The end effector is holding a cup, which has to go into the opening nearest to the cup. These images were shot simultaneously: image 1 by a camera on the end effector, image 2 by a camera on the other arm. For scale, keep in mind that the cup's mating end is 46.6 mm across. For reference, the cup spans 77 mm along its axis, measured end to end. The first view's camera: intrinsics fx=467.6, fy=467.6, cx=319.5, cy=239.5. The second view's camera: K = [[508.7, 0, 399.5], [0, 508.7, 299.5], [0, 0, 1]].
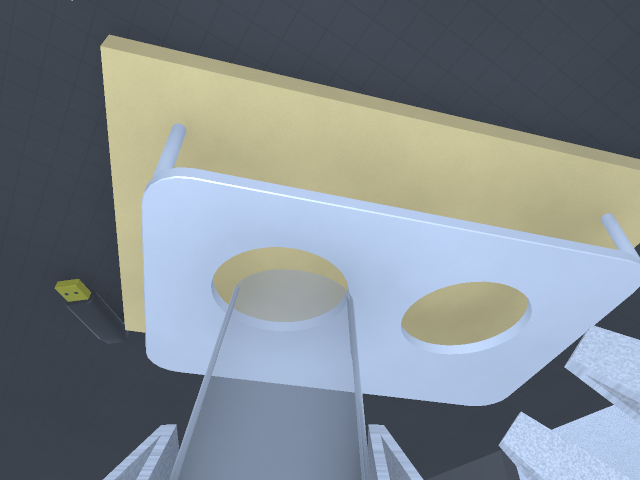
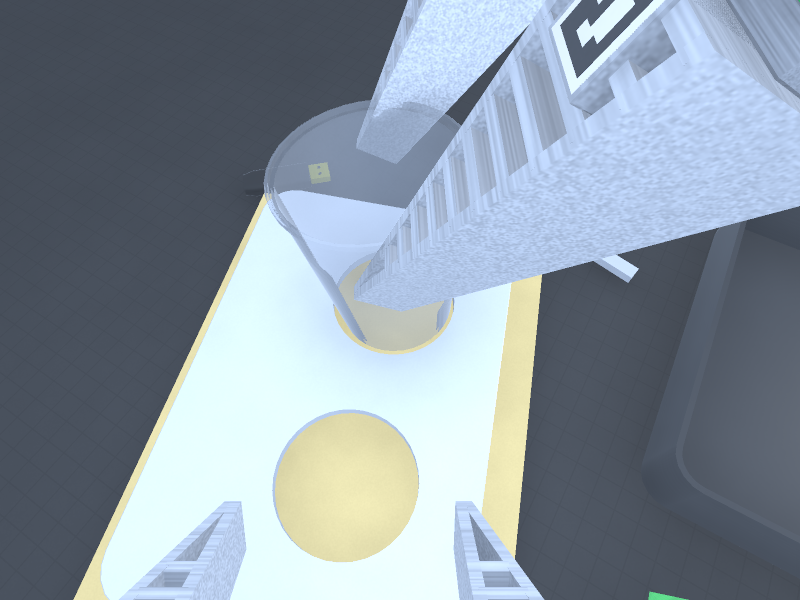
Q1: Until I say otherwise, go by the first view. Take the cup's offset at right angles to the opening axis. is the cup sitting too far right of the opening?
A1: yes
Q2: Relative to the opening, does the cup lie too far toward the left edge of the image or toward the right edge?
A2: It lies too far toward the right edge.
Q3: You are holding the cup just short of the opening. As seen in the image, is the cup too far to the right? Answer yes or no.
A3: Yes
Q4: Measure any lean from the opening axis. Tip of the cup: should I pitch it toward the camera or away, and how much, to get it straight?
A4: Away, 7°
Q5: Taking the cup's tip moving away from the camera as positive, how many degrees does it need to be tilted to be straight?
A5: 7°
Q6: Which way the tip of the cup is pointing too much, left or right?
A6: It points too much to the right.
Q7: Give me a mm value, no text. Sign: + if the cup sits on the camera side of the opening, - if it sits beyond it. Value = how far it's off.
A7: 1.7
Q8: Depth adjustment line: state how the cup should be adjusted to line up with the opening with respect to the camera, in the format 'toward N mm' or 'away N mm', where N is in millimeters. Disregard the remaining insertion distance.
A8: away 1.7 mm
